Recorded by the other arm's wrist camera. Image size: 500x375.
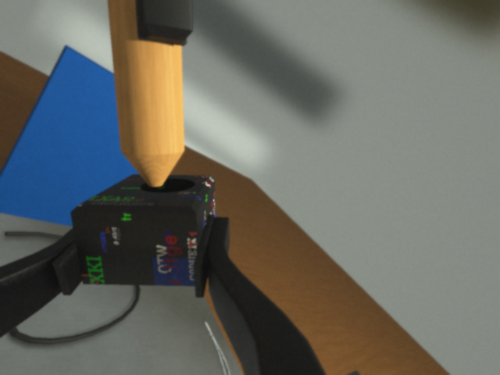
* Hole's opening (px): [168, 184]
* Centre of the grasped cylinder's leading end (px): [155, 185]
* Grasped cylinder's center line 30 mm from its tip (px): [149, 77]
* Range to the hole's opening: 10.0 cm
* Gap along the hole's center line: 3.5 mm
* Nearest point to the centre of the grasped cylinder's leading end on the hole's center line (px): [167, 175]
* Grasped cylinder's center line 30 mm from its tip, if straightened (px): [146, 77]
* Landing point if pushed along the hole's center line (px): [156, 196]
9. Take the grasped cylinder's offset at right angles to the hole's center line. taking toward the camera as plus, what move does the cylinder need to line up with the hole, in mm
-12.0 mm
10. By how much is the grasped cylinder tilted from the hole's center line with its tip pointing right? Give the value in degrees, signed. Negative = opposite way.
-1
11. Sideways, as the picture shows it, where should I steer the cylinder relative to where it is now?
Further right
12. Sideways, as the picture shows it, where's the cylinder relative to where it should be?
Too far left
